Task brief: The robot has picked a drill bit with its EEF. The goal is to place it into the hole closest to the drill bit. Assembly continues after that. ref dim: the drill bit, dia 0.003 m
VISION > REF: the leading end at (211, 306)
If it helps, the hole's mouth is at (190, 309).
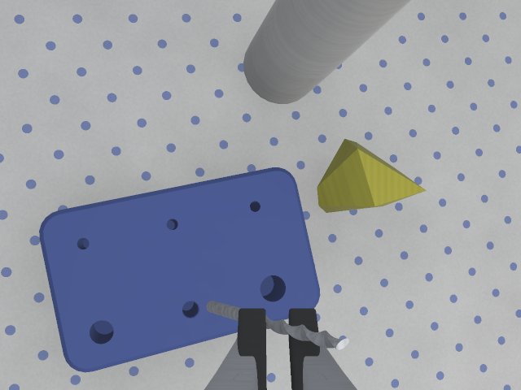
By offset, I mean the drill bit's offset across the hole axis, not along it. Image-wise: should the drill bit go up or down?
Down
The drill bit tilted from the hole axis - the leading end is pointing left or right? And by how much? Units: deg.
Left, 16 degrees
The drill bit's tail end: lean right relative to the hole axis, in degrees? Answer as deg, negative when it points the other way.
16
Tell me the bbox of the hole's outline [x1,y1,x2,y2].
[182, 301, 198, 317]
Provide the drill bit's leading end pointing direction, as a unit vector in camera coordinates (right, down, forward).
[-0.47, 0.07, 0.88]
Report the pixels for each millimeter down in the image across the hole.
3.6
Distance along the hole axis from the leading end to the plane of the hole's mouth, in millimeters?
Hard to tell when looking along the axis: probably 3 to 19 mm. A look from the side would settle it.
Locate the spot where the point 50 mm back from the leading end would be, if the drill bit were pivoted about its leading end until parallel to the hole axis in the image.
(247, 343)
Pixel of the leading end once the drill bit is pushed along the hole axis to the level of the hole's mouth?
(207, 302)
